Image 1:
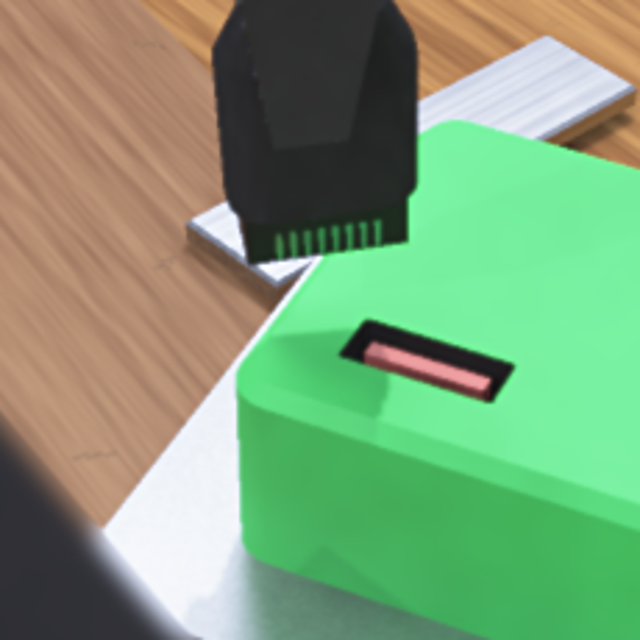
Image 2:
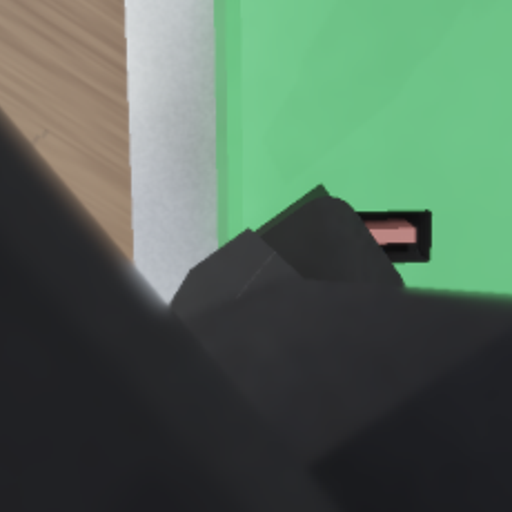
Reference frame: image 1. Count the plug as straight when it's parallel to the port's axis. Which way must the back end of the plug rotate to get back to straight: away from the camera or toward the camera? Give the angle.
Away from the camera, 7°
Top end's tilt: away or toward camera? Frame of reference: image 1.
toward
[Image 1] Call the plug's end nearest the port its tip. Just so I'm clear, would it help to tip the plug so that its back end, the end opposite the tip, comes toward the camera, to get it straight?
No
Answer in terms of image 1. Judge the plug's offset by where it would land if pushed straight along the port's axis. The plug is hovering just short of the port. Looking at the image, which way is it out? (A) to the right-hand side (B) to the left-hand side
B
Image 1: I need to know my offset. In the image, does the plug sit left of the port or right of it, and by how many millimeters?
Left of it, 11 mm
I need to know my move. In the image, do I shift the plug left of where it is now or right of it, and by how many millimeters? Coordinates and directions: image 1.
Right of it, 11 mm
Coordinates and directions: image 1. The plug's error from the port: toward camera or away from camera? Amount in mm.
Away from camera, 7 mm.
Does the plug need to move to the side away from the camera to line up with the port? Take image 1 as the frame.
No
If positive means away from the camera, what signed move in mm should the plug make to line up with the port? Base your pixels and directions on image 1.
-7 mm
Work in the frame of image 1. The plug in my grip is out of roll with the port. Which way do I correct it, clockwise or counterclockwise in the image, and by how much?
Clockwise, by 36°.
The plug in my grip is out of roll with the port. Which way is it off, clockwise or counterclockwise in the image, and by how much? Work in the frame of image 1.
Counterclockwise, by 36°.
